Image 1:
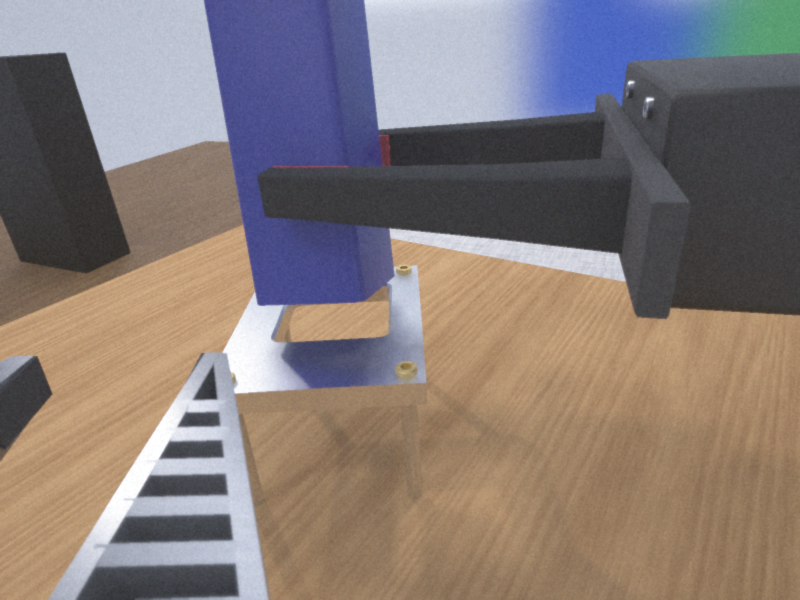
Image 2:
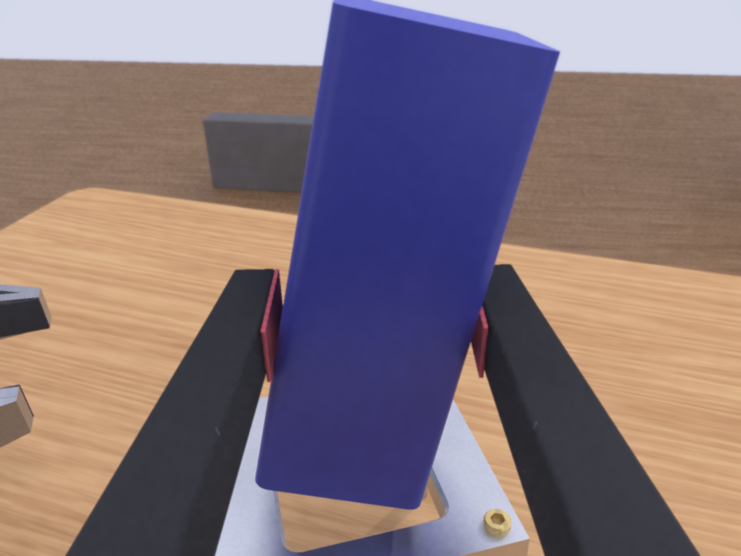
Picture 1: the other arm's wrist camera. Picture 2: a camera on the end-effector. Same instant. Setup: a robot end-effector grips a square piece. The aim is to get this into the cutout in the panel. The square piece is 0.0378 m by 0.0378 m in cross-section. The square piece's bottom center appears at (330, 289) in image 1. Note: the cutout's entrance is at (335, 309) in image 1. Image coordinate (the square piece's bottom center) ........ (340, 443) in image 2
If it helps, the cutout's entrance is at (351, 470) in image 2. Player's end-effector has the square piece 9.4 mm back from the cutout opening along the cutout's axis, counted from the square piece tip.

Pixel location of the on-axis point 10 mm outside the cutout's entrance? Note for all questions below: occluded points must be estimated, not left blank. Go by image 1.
(332, 284)
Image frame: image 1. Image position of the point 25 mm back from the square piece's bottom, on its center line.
(319, 217)
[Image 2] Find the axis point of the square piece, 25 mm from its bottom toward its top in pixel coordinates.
(360, 358)
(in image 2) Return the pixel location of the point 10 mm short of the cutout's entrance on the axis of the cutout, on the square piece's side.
(350, 441)
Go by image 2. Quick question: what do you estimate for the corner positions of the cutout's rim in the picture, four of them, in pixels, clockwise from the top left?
(267, 433), (401, 406), (448, 513), (287, 551)
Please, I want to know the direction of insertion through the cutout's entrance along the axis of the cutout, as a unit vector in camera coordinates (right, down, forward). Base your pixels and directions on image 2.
[0.02, 0.86, 0.52]
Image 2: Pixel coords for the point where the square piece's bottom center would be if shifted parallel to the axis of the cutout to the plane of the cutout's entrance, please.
(342, 470)
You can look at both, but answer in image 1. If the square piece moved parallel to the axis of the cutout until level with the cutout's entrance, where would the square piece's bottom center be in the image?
(333, 312)
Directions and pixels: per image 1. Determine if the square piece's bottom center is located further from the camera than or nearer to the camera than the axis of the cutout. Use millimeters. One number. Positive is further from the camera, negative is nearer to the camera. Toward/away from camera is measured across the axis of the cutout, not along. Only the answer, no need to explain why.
-2
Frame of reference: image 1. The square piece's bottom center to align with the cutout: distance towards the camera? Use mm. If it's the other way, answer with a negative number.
-2
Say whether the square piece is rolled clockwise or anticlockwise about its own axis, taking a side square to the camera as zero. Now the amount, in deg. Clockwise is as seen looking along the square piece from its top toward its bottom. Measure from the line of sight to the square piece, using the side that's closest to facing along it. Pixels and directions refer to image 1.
24° clockwise
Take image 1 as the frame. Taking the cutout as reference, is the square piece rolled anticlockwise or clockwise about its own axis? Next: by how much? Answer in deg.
14° clockwise
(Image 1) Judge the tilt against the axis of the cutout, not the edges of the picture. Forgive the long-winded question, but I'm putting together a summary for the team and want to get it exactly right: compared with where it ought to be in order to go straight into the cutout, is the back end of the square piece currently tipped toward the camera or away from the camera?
Away
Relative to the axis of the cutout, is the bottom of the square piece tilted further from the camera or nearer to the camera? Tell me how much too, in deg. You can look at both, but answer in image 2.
5° nearer
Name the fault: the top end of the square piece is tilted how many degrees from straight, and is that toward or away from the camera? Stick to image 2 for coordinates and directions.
5 degrees away from the camera
